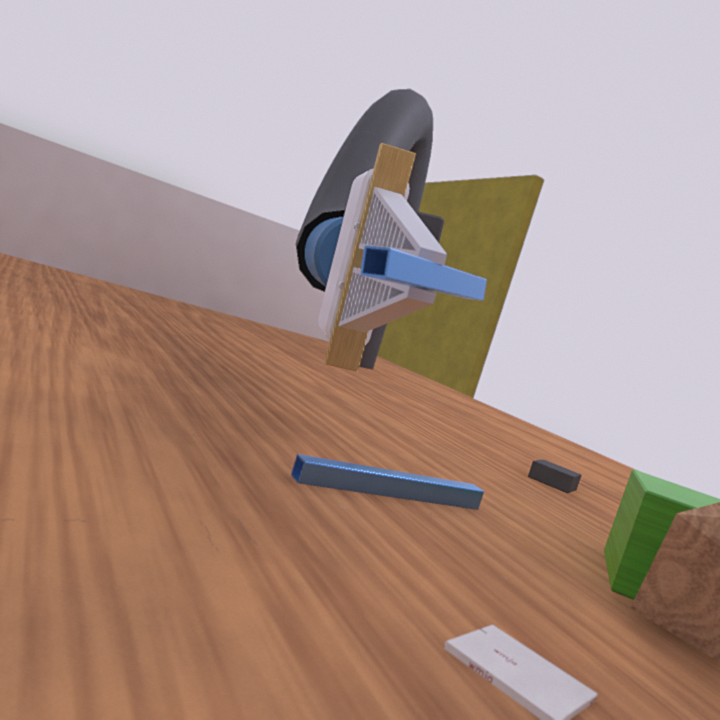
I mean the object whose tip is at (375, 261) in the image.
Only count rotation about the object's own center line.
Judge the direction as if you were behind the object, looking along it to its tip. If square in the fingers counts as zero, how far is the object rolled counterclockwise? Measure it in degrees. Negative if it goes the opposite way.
-7
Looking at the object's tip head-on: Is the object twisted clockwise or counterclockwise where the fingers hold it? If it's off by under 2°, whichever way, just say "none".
counterclockwise
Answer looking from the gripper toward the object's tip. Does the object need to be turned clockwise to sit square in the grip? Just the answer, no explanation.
no
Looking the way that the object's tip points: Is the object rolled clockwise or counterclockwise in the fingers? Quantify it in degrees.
7° clockwise
